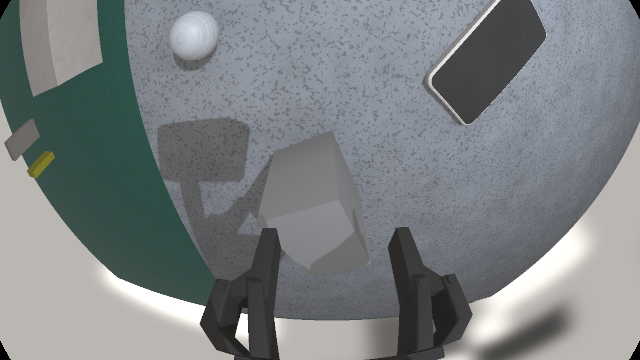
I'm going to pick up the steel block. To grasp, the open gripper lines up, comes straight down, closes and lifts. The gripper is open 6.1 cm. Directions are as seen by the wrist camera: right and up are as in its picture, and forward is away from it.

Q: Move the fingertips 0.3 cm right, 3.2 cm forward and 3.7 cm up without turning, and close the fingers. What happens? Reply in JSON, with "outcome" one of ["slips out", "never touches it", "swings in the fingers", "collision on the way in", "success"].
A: {"outcome": "slips out"}

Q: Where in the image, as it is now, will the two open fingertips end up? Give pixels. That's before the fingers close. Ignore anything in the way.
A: (291, 171) and (382, 172)

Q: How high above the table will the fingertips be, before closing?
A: 5.5 cm
